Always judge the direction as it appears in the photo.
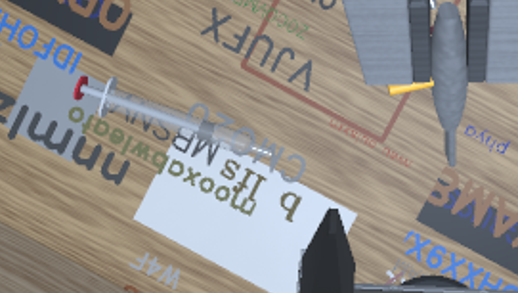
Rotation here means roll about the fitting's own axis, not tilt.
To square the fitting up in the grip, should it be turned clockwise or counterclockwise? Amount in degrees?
14° clockwise
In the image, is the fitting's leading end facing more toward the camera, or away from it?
away
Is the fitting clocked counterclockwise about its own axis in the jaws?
yes
